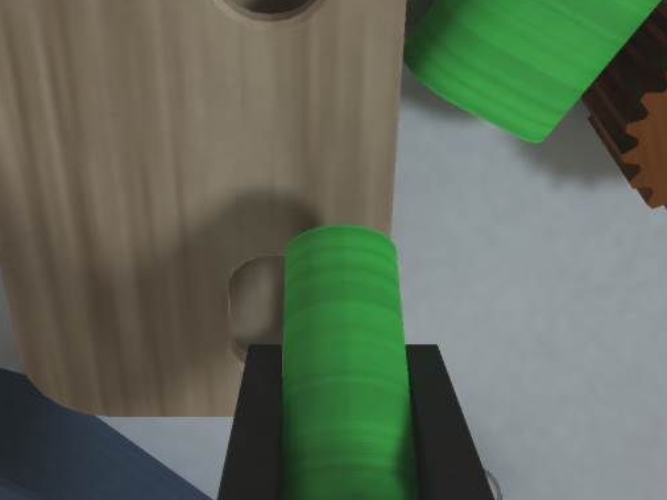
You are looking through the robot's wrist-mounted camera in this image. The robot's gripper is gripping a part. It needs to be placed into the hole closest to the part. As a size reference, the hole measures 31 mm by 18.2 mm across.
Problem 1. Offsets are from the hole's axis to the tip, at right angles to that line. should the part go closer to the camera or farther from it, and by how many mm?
farther from the camera, 23 mm
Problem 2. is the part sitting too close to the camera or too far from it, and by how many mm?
too close to the camera, 23 mm
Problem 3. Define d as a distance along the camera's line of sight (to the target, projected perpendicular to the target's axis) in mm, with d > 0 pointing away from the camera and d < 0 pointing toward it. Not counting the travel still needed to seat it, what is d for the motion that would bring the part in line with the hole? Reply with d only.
23
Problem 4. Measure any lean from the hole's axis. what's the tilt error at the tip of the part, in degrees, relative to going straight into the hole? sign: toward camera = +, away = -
+18.2°
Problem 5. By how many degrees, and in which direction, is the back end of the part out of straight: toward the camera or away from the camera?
18.2°, away from the camera
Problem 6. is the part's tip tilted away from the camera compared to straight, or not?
no
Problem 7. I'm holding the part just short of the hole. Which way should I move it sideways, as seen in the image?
Left.
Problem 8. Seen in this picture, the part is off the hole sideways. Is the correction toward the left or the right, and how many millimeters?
Toward the left, 12 mm
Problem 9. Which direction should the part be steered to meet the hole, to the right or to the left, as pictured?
It should be steered to the left.
